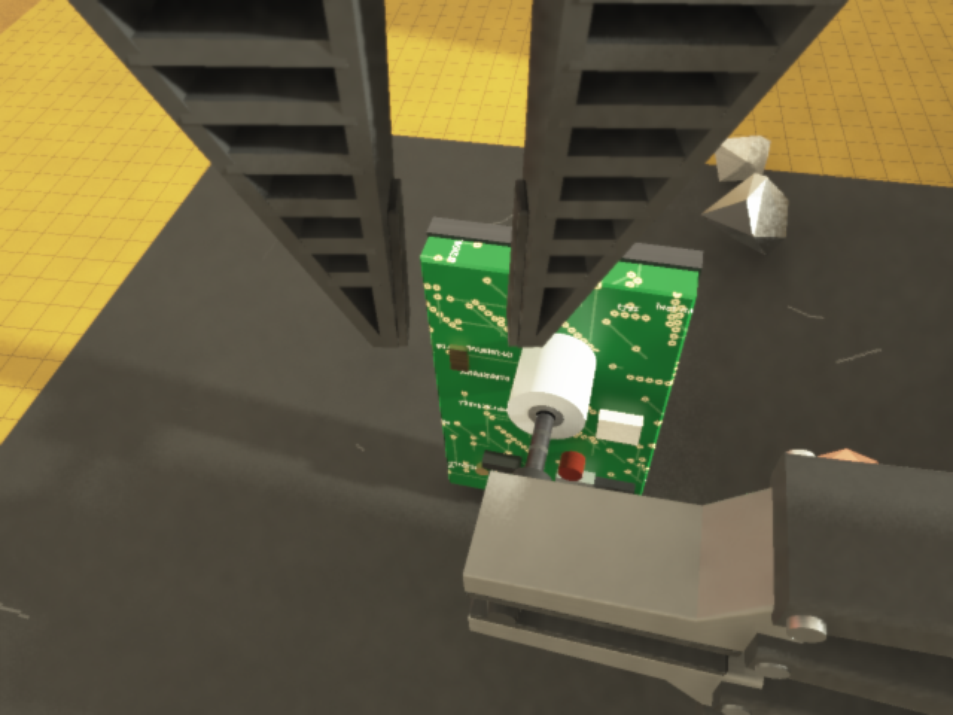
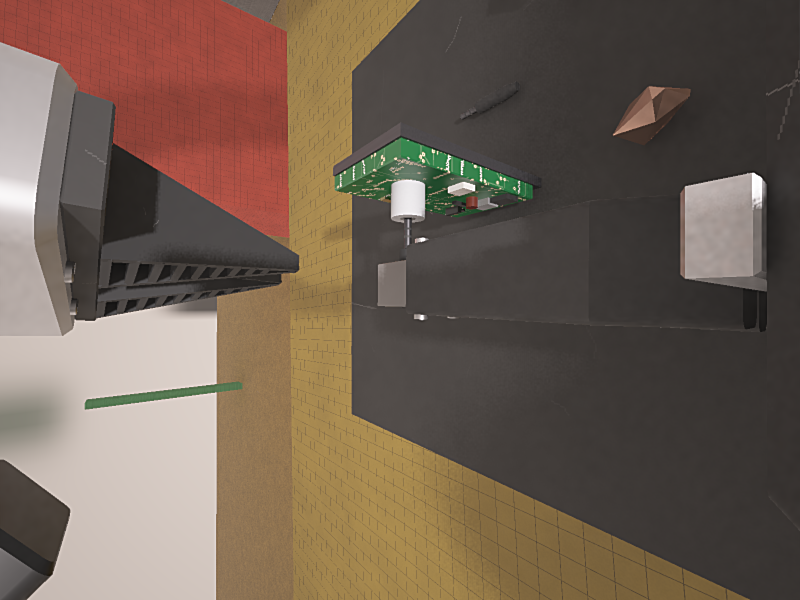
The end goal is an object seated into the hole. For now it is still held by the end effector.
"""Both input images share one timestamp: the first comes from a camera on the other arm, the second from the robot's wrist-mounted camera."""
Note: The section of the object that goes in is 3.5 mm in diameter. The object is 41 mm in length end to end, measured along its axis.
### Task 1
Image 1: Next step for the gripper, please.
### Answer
It's lined up and straight, so push it straight in.

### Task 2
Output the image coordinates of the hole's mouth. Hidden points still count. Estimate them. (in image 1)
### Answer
(545, 416)

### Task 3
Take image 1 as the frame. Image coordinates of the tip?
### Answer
(545, 416)

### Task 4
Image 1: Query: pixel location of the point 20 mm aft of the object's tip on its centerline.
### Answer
(525, 506)

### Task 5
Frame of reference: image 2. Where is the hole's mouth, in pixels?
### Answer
(407, 218)

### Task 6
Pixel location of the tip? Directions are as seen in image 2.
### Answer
(407, 219)

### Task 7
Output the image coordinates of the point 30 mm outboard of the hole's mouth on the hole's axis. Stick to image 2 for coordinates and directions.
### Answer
(407, 284)

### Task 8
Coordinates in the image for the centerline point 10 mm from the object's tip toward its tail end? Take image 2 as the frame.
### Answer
(407, 241)

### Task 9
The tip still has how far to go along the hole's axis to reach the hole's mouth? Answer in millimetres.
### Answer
0.2 mm

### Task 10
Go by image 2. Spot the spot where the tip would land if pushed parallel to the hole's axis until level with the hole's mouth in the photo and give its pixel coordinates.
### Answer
(407, 218)

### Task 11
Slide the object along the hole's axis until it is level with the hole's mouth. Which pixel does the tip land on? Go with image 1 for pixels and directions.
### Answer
(545, 416)
